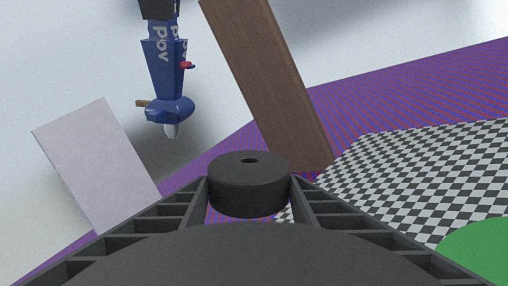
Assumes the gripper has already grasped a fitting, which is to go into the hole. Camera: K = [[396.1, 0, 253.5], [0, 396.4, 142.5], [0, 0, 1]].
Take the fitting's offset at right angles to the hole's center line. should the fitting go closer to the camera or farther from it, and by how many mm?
closer to the camera, 6.4 mm
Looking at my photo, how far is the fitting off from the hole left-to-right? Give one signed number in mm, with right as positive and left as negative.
-33.6 mm
